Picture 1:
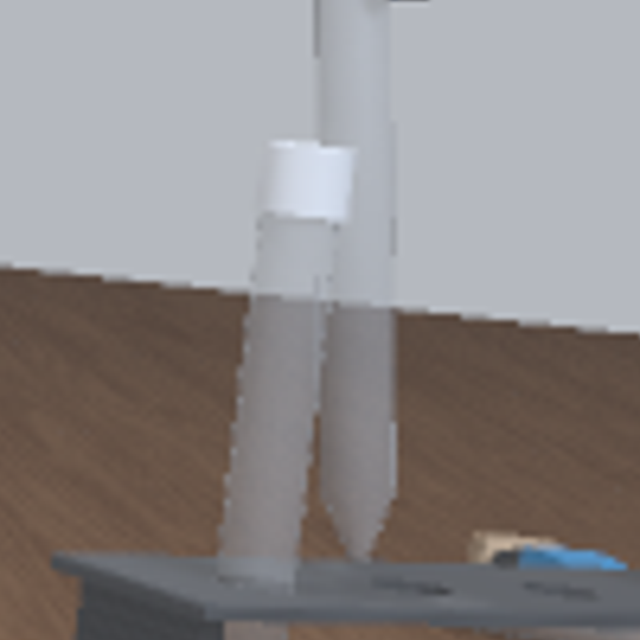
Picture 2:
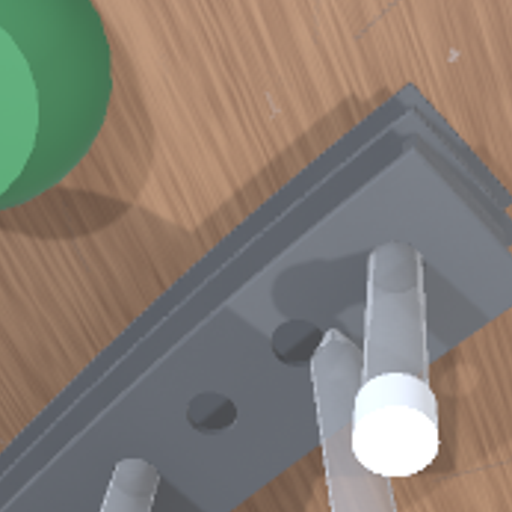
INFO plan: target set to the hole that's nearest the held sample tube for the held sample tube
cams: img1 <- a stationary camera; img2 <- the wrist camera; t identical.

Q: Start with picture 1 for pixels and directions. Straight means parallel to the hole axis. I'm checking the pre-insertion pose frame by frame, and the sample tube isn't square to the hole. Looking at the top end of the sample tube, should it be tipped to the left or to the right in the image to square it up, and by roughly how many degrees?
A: To the right, about 8°

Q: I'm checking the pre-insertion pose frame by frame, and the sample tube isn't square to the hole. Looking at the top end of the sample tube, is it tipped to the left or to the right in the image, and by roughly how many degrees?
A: To the left, about 8°

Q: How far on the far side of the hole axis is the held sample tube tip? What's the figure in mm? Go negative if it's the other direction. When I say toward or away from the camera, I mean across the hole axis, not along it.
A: -2.8

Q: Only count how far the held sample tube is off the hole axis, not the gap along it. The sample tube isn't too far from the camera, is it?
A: No, it isn't.

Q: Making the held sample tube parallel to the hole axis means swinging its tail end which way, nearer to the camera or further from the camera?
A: Nearer

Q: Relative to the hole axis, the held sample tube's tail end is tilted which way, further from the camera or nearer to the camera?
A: Further

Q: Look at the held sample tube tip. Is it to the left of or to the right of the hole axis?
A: Left
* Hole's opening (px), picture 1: (411, 587)
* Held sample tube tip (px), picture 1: (358, 558)
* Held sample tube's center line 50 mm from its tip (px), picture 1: (353, 96)
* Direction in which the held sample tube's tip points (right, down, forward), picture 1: [0.01, 1.00, -0.08]
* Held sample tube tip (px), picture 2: (333, 334)
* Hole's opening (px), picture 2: (298, 343)
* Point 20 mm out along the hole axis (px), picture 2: (287, 412)
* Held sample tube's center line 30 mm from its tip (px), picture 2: (355, 466)
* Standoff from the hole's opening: 2.7 mm
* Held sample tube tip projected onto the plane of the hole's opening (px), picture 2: (333, 325)
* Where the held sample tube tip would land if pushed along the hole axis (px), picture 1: (355, 583)
